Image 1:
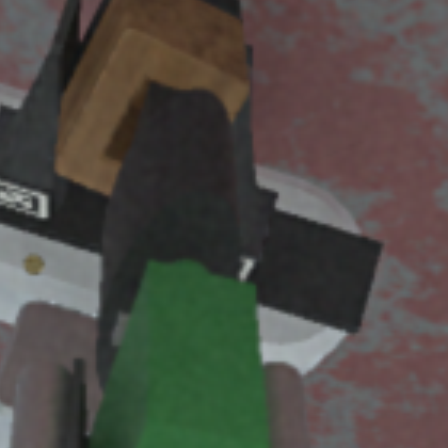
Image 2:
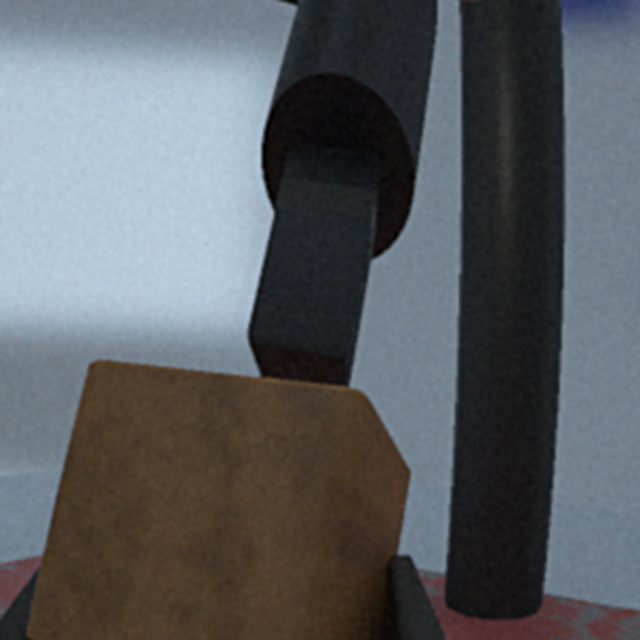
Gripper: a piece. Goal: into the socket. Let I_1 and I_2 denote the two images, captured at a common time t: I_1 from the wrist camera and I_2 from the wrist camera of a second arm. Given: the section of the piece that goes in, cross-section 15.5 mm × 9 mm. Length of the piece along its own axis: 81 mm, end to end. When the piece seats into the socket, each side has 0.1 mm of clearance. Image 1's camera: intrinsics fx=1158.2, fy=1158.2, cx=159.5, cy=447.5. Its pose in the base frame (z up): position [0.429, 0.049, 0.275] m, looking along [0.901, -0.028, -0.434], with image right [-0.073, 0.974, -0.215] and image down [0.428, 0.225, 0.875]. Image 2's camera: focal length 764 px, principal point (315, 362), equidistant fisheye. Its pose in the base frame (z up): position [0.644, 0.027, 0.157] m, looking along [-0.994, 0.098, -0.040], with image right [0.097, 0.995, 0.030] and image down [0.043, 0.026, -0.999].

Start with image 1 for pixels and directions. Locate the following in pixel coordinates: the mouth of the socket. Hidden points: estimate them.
(149, 131)
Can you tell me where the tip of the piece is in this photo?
(164, 129)
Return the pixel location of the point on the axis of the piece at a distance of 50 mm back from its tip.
(165, 339)
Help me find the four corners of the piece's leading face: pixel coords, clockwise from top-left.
(151, 81), (204, 95), (177, 175), (126, 162)
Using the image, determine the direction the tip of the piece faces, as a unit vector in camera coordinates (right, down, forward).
[0.00, -0.72, 0.69]
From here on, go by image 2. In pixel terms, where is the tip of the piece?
(300, 374)
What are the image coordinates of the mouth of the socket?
(270, 422)
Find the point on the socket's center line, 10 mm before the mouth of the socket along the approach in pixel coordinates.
(292, 318)
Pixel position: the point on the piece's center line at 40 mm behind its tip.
(364, 52)
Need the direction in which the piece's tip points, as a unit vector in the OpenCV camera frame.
[-0.18, 0.94, -0.29]
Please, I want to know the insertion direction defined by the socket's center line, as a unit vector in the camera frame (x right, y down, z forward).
[-0.18, 0.94, -0.29]
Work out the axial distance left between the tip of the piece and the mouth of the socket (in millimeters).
6 mm
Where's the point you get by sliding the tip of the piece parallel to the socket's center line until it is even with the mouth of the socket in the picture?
(288, 435)
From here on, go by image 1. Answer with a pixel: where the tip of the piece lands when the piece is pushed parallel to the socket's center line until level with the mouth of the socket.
(164, 109)
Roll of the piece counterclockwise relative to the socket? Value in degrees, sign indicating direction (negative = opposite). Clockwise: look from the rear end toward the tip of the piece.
11
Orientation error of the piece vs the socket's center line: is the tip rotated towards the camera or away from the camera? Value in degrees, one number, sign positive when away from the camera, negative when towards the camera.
0
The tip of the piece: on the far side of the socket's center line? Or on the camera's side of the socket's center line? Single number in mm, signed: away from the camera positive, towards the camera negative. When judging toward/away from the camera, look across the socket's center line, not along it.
-4
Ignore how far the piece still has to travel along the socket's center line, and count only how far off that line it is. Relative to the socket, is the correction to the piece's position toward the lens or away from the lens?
Away from the lens
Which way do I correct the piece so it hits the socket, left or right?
left
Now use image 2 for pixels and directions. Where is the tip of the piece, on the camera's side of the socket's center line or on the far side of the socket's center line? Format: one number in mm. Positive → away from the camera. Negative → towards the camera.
4
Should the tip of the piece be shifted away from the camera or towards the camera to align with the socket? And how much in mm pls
towards, 4 mm
